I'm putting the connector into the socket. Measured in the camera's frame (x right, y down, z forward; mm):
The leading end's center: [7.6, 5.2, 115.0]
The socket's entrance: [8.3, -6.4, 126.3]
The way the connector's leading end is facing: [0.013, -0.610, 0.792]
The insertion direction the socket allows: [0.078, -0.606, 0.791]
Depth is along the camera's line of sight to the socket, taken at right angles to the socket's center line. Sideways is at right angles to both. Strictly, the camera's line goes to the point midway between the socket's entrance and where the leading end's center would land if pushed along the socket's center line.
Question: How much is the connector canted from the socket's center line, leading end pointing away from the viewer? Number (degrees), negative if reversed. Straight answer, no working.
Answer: 0
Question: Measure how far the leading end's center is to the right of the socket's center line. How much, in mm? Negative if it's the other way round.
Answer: 0.5
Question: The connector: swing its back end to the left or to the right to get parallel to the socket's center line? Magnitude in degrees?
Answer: Left, 4 degrees
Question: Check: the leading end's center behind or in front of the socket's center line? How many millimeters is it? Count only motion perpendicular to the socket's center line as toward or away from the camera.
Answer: Behind, 2.3 mm
